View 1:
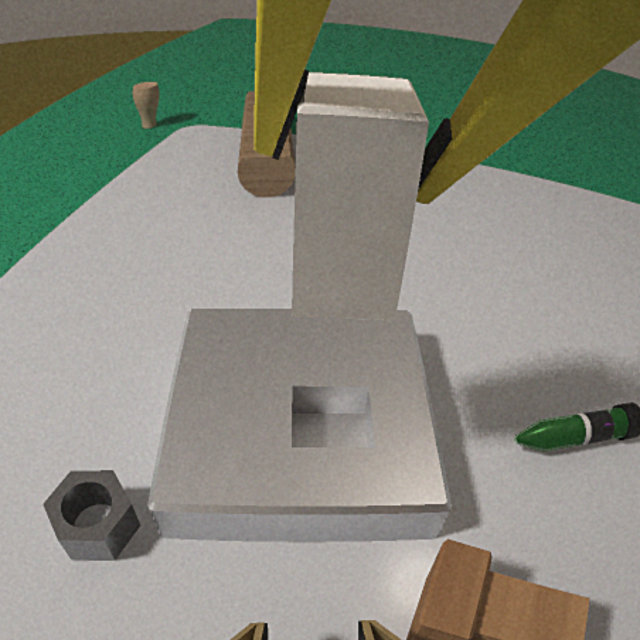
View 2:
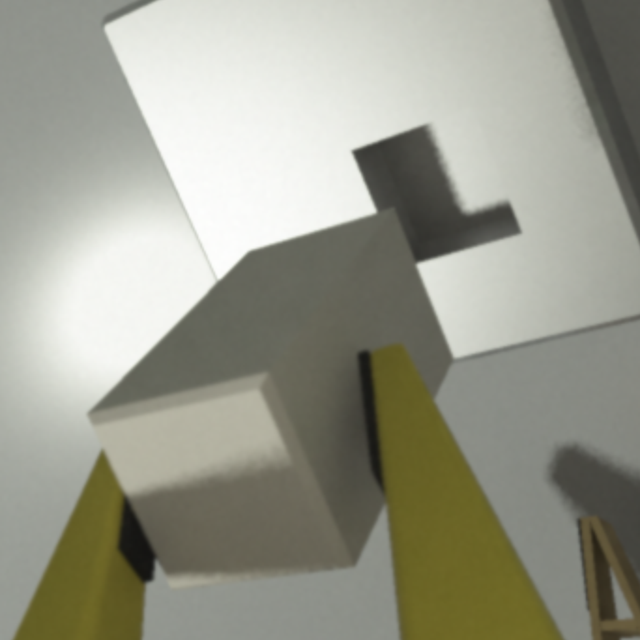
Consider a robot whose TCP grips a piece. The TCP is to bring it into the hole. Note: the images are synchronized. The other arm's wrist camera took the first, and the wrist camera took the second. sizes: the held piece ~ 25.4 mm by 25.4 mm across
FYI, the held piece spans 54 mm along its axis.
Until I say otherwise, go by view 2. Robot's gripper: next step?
Move the piece 0.9 mm toward the top of the picture. Then push it straight in.
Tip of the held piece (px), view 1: [341, 289]
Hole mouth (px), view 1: [332, 415]
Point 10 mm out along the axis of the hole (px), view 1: [333, 394]
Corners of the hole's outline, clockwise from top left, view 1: [292, 386], [368, 386], [375, 447], [291, 447]
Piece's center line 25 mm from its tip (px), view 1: [349, 206]
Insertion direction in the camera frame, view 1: [-0.02, 0.72, 0.70]
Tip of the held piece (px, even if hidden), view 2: [351, 300]
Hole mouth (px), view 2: [435, 191]
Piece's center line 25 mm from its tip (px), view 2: [297, 375]
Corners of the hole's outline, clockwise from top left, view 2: [350, 150], [472, 107], [522, 233], [400, 268]
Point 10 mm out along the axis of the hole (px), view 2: [421, 207]
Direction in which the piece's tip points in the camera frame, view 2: [0.36, -0.37, 0.85]
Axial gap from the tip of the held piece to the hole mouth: 51.6 mm
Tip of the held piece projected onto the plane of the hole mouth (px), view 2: [436, 195]
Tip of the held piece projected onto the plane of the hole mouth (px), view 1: [332, 417]

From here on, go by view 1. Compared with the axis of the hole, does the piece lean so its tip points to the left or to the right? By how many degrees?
1° left
